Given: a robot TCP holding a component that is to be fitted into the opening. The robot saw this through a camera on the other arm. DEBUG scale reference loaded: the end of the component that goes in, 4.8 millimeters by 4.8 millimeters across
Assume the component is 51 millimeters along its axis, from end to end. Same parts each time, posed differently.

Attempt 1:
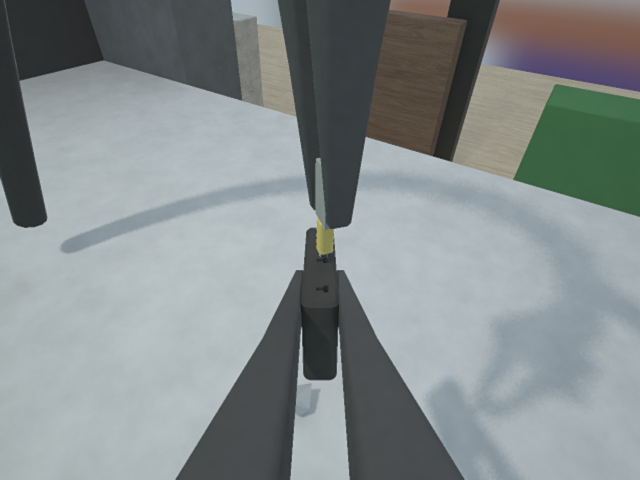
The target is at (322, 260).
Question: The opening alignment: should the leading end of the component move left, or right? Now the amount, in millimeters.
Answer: 1.2 mm left

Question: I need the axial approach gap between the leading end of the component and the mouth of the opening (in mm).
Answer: 2.5

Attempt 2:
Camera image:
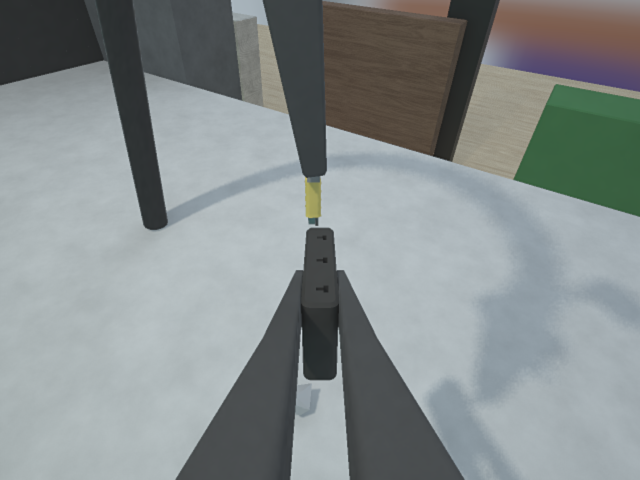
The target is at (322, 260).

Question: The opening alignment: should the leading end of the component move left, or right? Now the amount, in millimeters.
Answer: 4.1 mm right

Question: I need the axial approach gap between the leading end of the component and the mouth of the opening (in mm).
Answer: 20.2

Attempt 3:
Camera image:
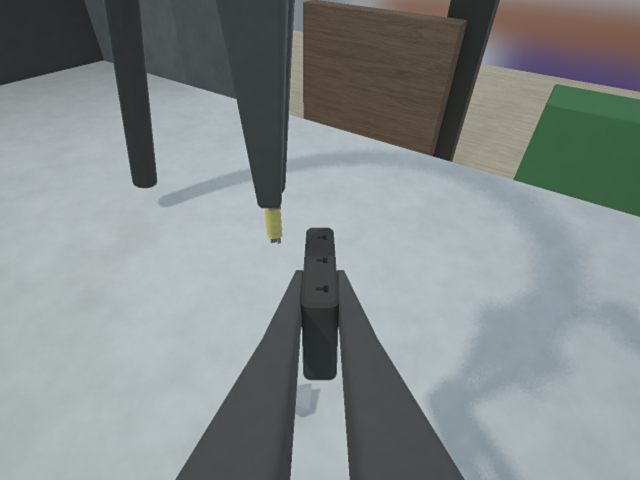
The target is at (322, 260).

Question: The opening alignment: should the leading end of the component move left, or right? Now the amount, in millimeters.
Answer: 23.1 mm right

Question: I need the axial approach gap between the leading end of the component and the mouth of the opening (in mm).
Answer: 7.2

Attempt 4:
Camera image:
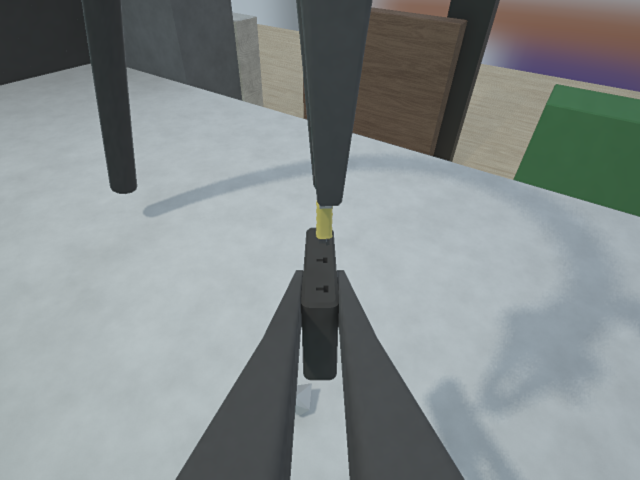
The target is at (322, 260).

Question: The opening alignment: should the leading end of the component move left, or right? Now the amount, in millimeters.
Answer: 0.9 mm left

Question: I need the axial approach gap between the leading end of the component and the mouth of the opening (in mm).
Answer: 11.6

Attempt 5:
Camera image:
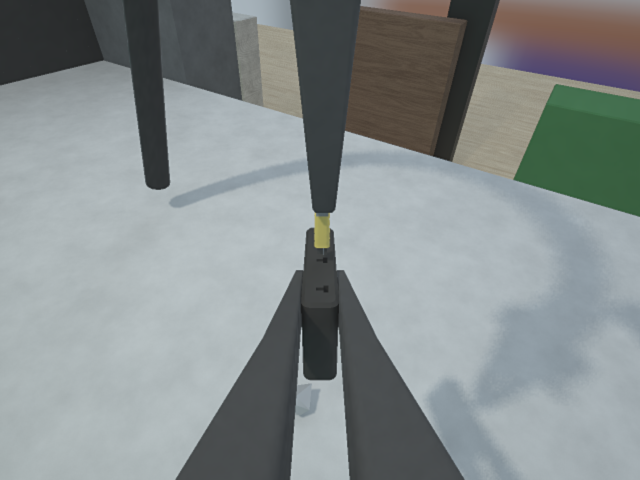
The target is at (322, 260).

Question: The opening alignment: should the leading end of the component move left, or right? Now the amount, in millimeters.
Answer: 0.0 mm

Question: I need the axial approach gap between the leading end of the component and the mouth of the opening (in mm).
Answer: 4.1

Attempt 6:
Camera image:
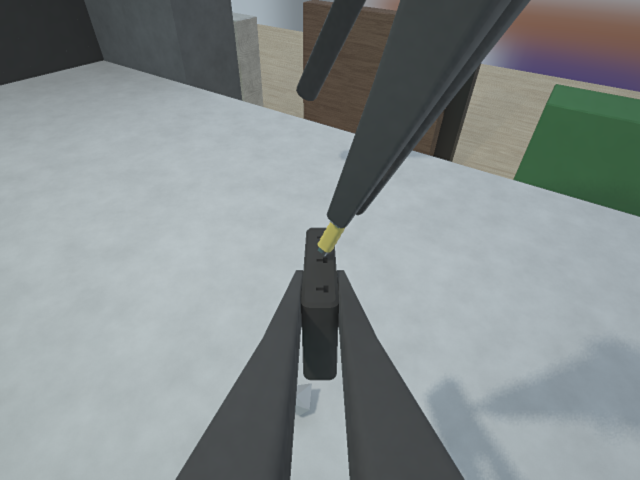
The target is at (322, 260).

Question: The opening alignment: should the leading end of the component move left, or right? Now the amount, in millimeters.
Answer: 0.0 mm

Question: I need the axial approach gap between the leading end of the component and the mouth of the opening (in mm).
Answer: 3.5

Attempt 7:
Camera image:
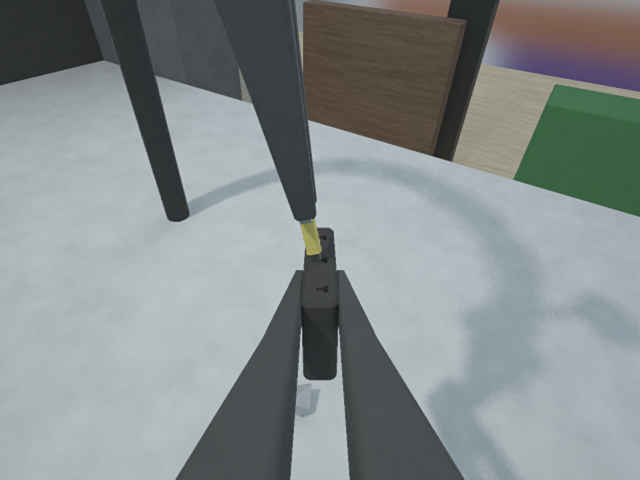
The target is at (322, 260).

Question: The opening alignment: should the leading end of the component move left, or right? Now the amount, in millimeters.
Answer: 3.0 mm right

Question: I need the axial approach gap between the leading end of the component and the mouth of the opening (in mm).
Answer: 0.6

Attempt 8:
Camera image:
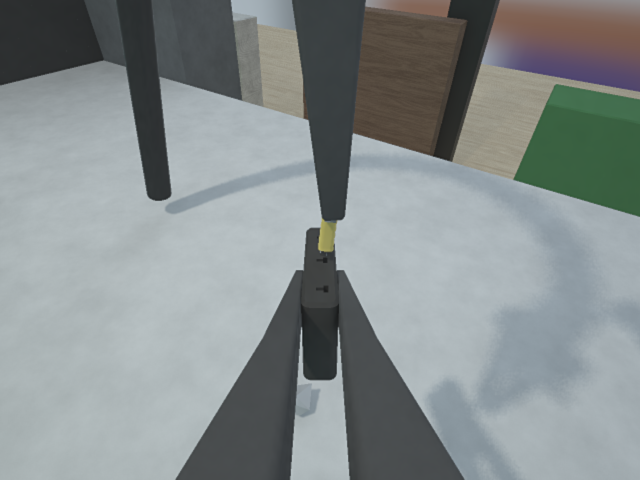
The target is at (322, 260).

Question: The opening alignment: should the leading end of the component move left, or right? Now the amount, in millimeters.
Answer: 1.3 mm left

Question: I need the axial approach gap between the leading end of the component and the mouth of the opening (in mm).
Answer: 2.4
